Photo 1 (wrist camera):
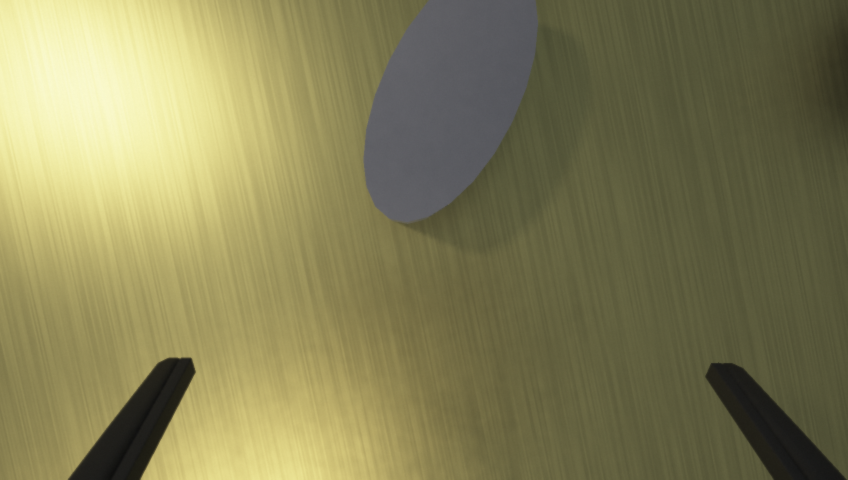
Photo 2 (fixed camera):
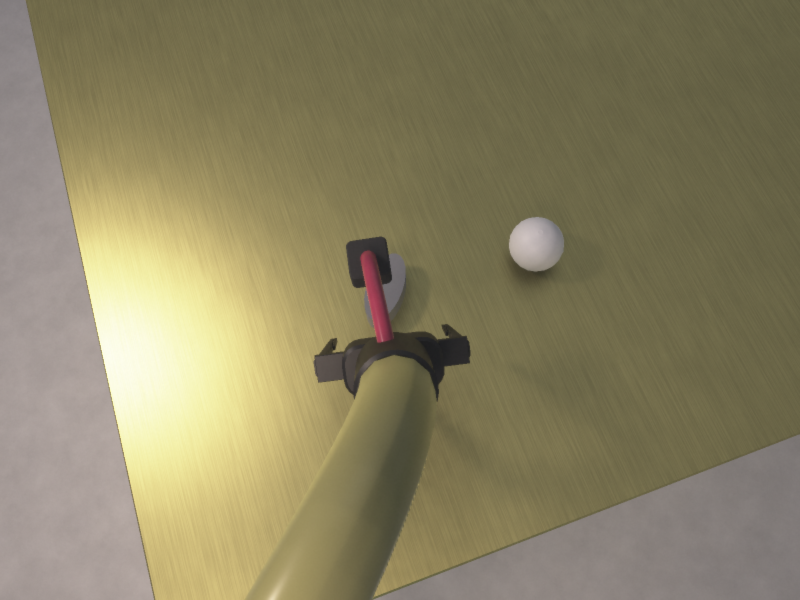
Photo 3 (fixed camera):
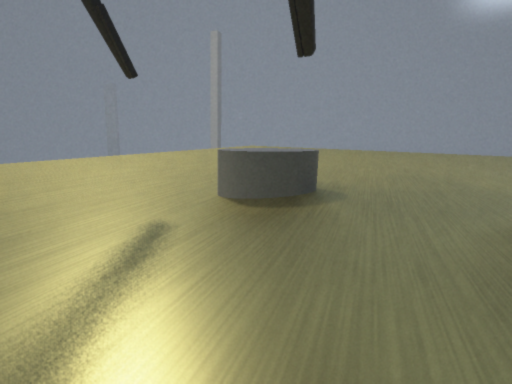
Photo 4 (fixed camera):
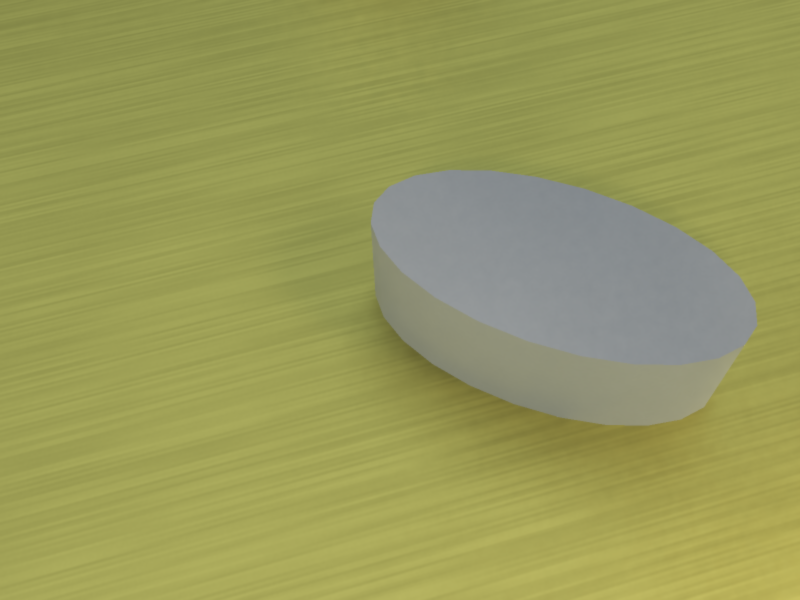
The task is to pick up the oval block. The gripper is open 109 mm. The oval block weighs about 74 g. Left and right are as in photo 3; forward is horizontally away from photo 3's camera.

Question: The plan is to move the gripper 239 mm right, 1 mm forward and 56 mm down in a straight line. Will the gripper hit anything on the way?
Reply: Yes.
